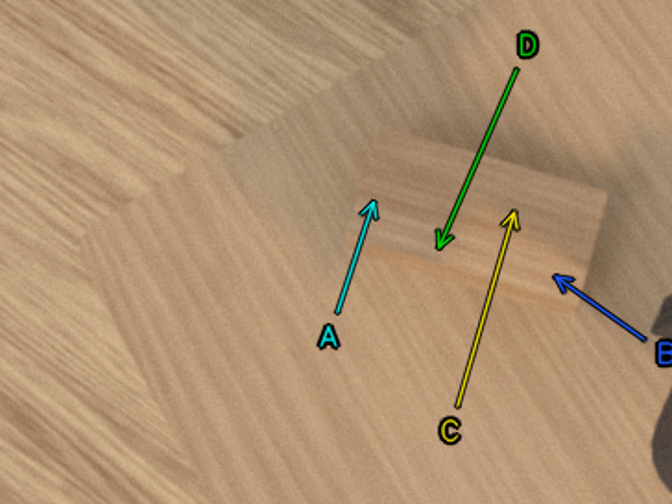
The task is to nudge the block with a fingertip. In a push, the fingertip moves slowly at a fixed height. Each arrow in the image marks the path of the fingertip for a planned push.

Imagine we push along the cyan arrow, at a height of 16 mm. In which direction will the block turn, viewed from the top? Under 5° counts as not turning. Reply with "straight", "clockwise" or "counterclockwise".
clockwise
